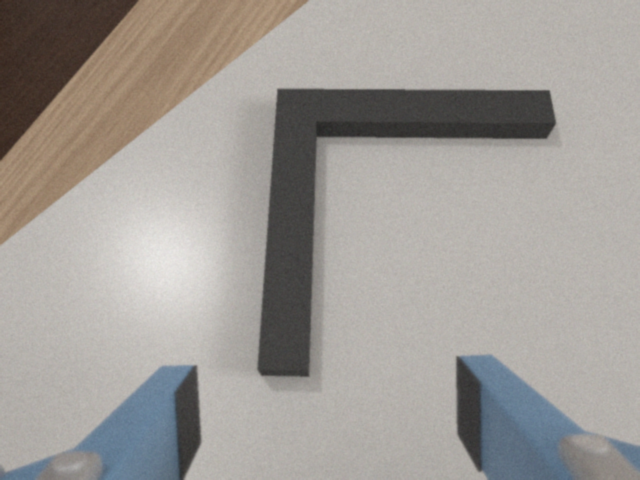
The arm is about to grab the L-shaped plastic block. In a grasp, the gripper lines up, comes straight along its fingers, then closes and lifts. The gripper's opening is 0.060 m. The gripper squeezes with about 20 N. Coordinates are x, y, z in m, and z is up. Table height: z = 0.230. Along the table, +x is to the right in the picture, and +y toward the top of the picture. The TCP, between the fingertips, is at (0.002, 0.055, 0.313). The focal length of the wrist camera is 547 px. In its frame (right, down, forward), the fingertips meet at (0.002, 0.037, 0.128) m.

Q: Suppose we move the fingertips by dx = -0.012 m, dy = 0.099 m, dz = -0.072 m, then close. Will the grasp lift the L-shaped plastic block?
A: Yes
